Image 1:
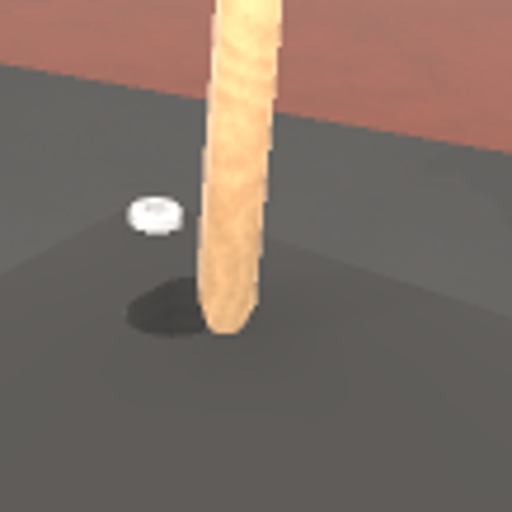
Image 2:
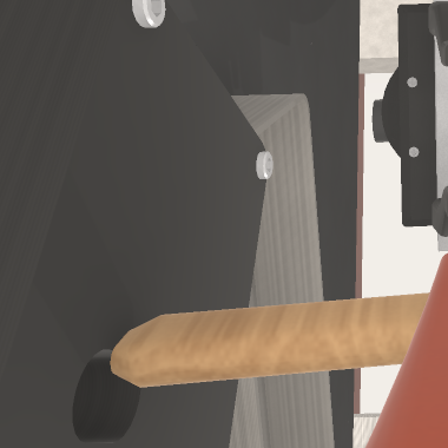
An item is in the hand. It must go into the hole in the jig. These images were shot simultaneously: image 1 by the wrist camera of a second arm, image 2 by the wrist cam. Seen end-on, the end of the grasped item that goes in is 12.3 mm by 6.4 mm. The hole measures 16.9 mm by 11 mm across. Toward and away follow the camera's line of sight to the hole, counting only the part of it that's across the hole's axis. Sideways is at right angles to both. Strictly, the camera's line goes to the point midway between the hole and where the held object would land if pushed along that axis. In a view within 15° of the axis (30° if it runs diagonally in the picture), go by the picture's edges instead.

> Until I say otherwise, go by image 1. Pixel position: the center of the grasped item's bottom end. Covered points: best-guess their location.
(223,317)
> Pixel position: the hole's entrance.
(184,306)
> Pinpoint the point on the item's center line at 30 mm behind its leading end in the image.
(242,79)
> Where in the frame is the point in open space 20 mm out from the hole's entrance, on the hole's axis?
(189,147)
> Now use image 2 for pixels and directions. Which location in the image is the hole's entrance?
(110,396)
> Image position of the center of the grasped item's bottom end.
(123,351)
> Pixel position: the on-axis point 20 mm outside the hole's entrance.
(258,392)
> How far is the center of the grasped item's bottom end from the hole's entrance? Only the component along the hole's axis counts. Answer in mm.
0.4 mm
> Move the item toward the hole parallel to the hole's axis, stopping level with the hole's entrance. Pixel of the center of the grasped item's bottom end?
(120,351)
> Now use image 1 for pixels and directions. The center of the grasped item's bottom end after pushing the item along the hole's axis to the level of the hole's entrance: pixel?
(223,320)
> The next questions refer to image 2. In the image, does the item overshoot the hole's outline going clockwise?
No.
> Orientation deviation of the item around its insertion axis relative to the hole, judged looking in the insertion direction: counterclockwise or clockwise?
counterclockwise
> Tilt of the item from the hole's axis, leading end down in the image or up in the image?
Down
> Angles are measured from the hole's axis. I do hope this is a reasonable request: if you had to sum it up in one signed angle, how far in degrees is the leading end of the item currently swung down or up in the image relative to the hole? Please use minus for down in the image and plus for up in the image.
-3°
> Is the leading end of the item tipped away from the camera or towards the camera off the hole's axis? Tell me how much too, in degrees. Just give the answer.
Towards, 2°
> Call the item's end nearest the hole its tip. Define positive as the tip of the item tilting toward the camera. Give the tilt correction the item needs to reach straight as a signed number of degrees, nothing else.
-2
